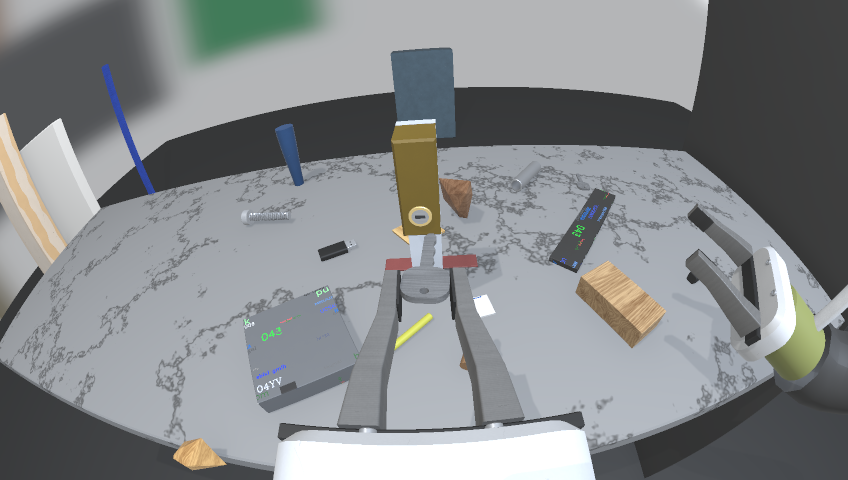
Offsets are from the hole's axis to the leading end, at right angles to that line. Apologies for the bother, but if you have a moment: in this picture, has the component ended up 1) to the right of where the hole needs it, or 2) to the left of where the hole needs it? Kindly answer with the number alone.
1
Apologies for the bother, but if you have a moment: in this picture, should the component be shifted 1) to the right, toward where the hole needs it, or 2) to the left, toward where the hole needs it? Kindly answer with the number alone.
2
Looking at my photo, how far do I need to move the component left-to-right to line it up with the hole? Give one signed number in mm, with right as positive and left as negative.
-7 mm
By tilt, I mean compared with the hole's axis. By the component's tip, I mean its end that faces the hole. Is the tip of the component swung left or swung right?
It's swung right.
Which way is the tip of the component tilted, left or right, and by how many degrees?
Right, 4 degrees
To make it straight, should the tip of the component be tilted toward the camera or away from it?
The tip should be tilted 6° toward the camera.
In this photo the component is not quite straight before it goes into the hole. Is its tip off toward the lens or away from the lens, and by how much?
Away from the lens, 6°
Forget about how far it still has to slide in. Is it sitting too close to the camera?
Yes
